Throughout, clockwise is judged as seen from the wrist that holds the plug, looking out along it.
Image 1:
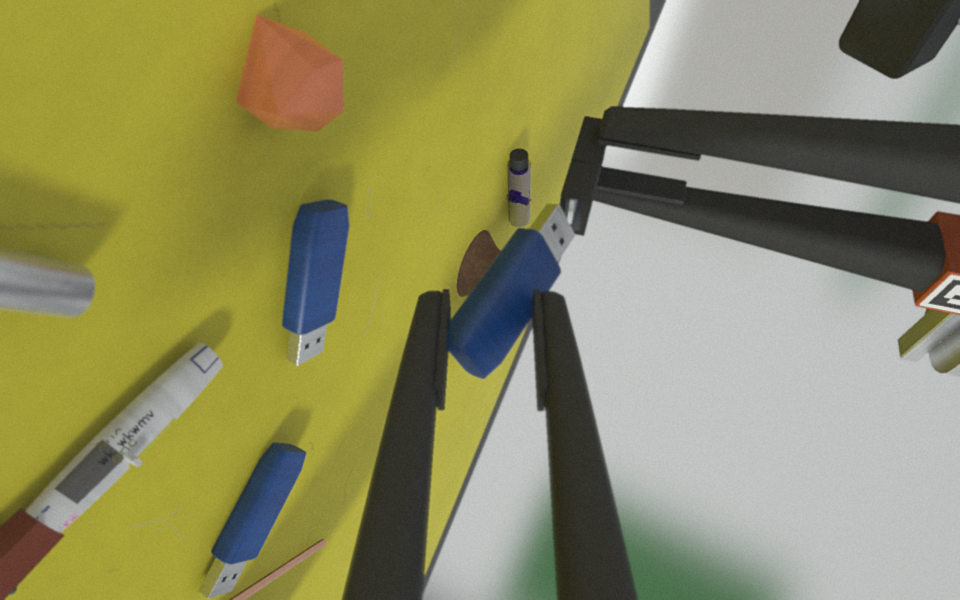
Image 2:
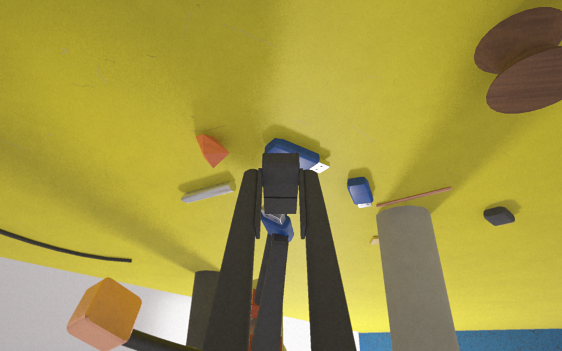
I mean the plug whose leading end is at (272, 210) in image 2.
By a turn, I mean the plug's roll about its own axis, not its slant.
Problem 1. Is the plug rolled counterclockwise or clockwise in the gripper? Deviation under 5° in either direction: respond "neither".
counterclockwise
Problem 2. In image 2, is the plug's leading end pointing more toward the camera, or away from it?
toward
